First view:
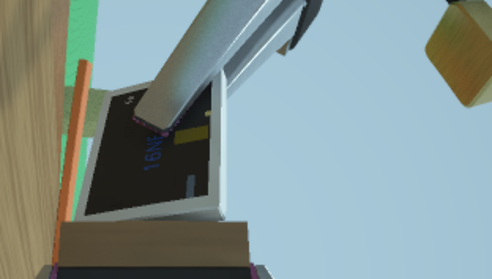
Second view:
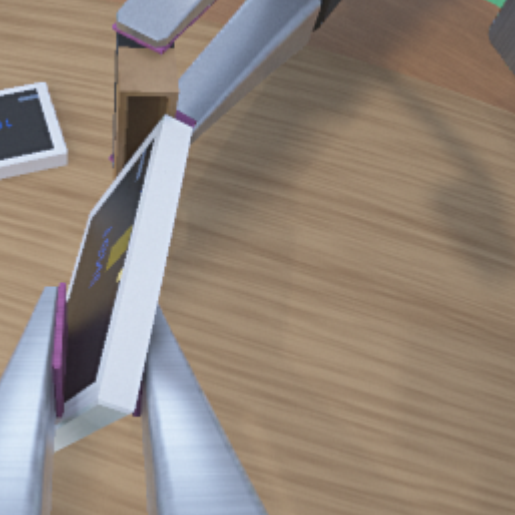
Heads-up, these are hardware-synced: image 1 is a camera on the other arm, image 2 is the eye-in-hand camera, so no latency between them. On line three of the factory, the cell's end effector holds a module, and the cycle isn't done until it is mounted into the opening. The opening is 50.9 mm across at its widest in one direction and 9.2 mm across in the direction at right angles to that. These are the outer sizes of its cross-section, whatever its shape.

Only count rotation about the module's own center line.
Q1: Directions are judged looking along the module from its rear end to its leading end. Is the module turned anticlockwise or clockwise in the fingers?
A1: clockwise
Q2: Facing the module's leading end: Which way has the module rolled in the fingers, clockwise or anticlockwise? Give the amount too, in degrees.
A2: 22 deg anticlockwise
